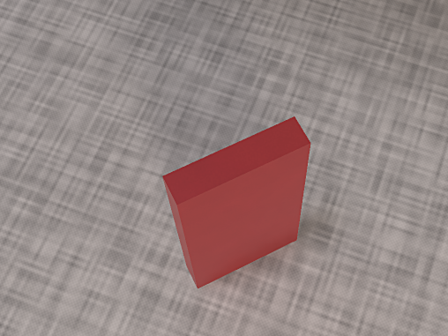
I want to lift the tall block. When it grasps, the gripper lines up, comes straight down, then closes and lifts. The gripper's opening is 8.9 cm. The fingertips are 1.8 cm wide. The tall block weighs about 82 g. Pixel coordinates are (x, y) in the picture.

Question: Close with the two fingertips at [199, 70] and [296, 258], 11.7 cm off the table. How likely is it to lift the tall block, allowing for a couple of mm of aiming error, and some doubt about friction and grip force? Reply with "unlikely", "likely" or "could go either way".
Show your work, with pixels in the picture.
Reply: Way in: clear.
Between the pads: nothing. They close 0.3 cm short of it.
Answer: unlikely
